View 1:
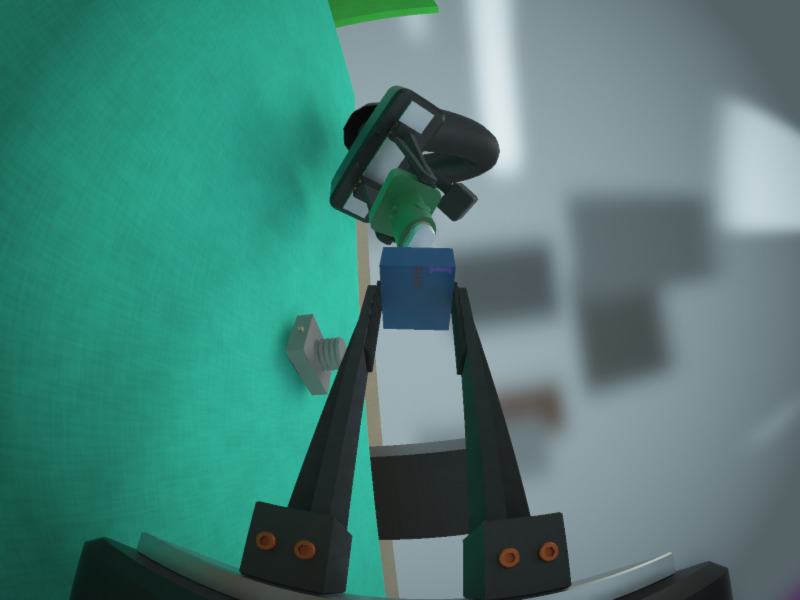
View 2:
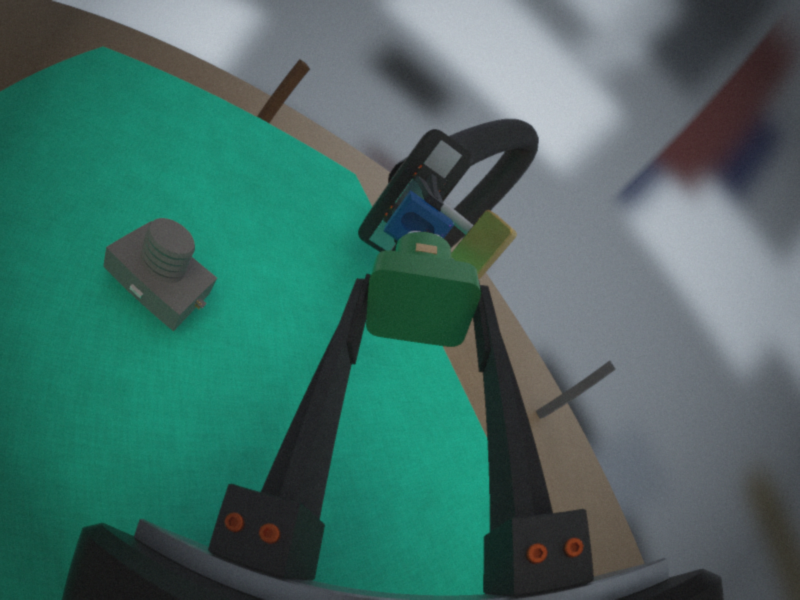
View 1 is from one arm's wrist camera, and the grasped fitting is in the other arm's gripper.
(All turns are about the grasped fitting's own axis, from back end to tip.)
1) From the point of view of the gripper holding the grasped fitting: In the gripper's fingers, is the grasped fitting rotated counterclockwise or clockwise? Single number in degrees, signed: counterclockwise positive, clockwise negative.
-7
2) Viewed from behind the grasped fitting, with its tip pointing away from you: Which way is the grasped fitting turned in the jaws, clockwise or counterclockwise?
Clockwise
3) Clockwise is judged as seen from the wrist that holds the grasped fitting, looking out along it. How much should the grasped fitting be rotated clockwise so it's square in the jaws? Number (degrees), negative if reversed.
-7
